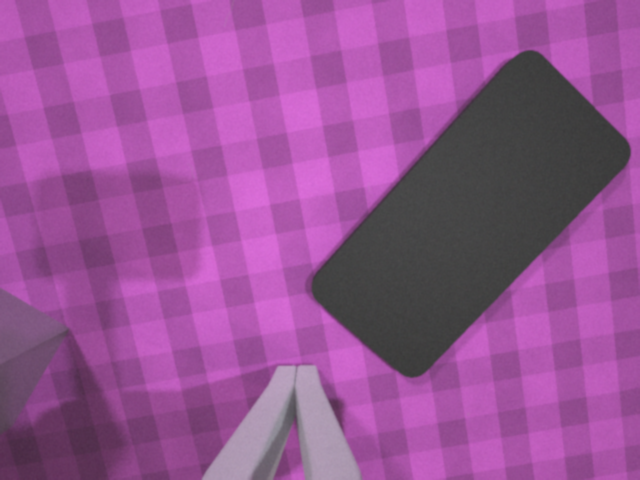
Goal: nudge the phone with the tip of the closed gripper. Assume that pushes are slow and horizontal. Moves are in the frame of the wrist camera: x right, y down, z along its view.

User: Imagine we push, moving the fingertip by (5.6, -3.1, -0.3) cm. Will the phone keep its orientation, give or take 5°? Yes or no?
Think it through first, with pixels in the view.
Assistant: The push goes from (297, 382) to (415, 321).
In the view, it goes mostly right.
The center of mass is at (464, 221).
The push's line passes below the center of mass.
Pushing right, below the center of mass, turns it counterclockwise.
Answer: No

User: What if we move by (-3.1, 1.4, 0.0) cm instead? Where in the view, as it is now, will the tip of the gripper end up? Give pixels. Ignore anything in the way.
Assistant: (233, 411)

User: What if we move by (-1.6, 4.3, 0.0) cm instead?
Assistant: (263, 471)
